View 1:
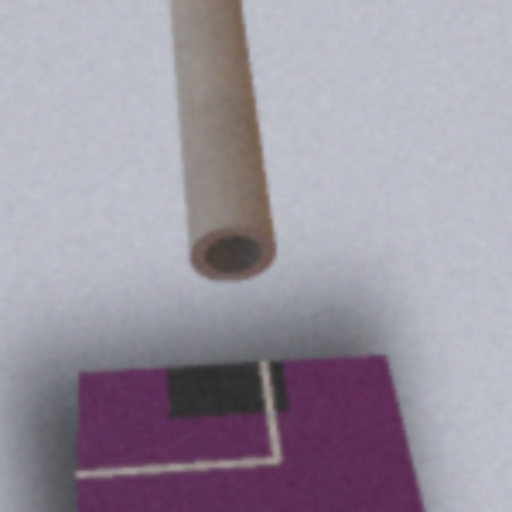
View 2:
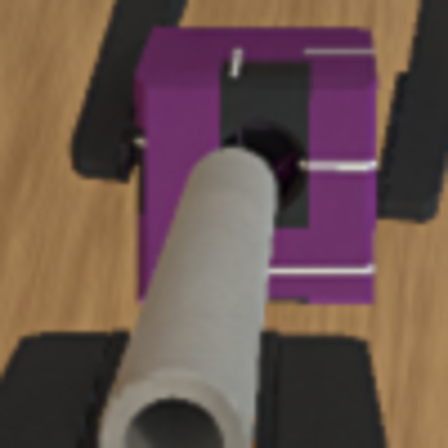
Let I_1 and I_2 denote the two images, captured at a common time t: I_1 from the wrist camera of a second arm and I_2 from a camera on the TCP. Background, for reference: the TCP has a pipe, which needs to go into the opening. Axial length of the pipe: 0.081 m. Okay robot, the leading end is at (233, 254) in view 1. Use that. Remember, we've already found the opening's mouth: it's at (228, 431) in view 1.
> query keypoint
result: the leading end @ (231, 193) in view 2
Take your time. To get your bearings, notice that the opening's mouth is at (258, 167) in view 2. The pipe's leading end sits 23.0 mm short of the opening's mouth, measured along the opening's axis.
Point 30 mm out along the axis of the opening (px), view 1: (208, 248)
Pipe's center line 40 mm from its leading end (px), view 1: (209, 38)
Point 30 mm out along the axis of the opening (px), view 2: (248, 257)
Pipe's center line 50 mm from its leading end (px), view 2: (203, 316)
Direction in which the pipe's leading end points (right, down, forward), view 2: [0.00, -0.02, 1.00]
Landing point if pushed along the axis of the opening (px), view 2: (240, 131)
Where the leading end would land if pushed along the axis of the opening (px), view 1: (251, 399)
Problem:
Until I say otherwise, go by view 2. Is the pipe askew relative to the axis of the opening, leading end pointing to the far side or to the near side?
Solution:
Far side
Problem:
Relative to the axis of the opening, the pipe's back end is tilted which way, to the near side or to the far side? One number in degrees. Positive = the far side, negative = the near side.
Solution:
-8
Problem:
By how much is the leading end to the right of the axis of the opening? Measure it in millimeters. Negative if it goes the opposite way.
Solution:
-2.9
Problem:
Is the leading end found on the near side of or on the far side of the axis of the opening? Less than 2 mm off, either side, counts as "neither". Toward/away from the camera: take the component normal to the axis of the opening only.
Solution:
Near side
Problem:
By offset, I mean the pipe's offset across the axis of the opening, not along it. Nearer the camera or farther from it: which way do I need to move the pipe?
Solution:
Farther from it.
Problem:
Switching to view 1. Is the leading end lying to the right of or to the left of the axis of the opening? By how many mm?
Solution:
Right, 2.9 mm
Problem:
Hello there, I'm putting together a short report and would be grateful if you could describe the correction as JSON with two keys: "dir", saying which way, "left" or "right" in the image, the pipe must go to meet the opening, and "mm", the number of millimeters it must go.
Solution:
{"dir": "left", "mm": 2.9}
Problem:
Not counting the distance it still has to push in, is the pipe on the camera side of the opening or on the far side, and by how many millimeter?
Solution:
On the camera side, 4.7 mm.
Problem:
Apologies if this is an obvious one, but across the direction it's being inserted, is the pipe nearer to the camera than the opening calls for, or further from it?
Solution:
nearer
